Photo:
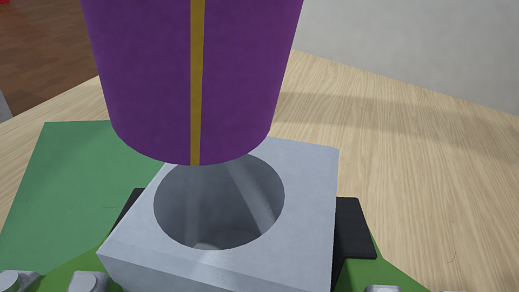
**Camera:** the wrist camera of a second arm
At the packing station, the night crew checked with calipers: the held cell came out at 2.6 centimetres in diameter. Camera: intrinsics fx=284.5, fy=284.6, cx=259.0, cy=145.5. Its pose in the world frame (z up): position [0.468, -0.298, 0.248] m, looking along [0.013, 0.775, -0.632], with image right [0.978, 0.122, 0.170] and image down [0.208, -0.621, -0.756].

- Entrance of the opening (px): (220, 191)
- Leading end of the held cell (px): (195, 108)
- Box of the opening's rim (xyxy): [153, 151, 284, 249]
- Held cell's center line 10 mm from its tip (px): (196, 53)
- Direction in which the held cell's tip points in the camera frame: [-0.17, 0.70, 0.69]
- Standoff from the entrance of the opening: 19.6 mm
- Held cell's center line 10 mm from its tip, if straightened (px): (187, 49)
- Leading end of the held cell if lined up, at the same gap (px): (211, 111)
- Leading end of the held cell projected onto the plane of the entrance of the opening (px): (207, 188)
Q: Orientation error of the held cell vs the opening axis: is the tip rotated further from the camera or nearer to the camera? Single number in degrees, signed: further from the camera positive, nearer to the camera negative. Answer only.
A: 8
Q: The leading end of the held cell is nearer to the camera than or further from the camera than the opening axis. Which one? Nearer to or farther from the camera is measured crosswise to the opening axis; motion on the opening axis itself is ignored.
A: Further
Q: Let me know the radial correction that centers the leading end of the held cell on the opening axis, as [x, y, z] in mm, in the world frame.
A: [2.9, -0.5, 0.5]
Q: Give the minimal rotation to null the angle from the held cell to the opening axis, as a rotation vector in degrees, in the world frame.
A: [-5, -10, -1]
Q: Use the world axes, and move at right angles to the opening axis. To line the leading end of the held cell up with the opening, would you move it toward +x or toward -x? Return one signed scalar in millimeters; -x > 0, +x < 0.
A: -2.9
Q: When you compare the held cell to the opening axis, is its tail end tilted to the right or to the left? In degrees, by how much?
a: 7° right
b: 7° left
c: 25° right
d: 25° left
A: a
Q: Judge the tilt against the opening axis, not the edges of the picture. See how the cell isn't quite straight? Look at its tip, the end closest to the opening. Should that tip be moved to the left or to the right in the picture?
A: Right
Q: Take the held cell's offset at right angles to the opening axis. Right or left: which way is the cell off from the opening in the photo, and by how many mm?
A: Left, 2.6 mm
